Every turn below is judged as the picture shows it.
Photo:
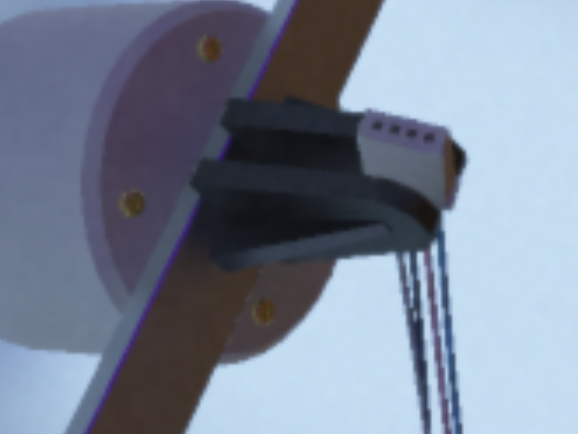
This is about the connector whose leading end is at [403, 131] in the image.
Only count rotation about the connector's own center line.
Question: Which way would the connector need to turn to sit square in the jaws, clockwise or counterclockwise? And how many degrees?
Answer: Clockwise, 4.3 deg
